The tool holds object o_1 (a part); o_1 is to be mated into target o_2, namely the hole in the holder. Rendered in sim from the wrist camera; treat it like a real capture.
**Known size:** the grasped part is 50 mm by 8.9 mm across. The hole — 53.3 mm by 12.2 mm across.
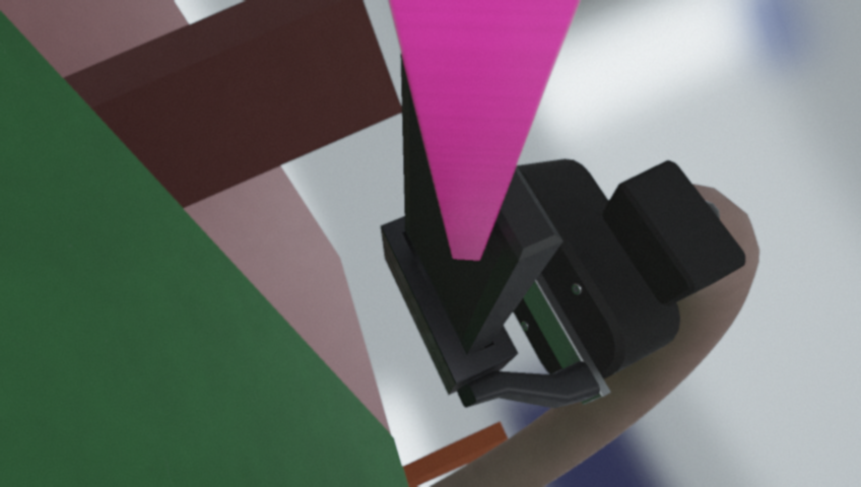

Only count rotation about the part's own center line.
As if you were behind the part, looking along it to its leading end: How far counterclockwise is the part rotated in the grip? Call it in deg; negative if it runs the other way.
30
